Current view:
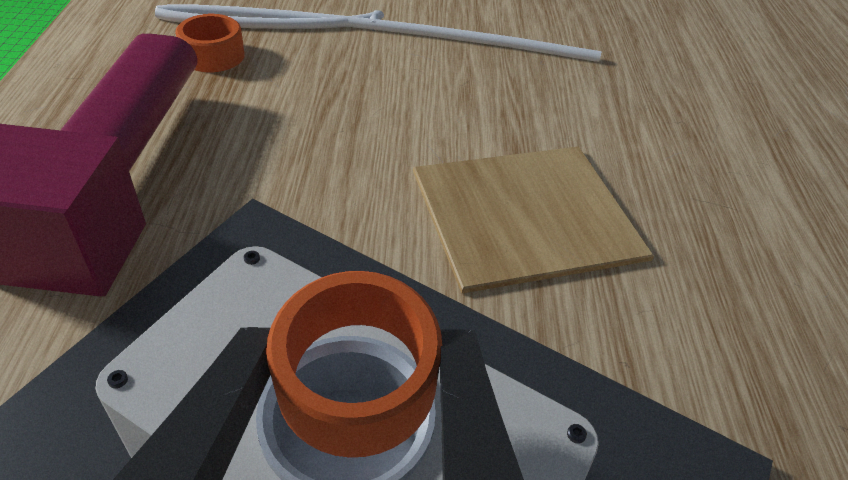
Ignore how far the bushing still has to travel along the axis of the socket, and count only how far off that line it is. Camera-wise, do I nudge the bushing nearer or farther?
farther
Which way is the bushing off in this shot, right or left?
It's off to the right.
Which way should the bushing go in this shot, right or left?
It should go left.
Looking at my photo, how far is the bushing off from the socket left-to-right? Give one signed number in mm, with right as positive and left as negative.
+2.2 mm
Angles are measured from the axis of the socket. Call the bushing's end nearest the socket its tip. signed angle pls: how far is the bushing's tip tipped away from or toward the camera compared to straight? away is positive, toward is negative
+5°
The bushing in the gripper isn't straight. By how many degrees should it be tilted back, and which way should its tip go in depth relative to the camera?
5°, tip toward the camera
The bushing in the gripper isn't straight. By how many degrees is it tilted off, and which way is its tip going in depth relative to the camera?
5°, tip away from the camera
